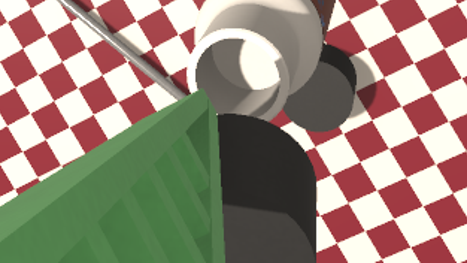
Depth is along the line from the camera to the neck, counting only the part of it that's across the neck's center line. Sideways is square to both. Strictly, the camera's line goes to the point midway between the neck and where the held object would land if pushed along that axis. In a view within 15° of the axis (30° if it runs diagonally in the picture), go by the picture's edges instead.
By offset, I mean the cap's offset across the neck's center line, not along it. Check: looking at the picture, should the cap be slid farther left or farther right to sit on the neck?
Farther left
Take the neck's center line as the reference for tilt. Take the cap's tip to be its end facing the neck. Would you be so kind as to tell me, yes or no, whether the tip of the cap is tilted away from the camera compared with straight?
No
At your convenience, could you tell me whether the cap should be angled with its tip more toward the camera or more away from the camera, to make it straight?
Away
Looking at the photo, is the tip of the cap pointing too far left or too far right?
It's pointing too far left.
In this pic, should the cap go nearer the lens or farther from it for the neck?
Nearer
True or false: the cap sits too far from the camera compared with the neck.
True
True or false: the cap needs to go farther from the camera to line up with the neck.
False
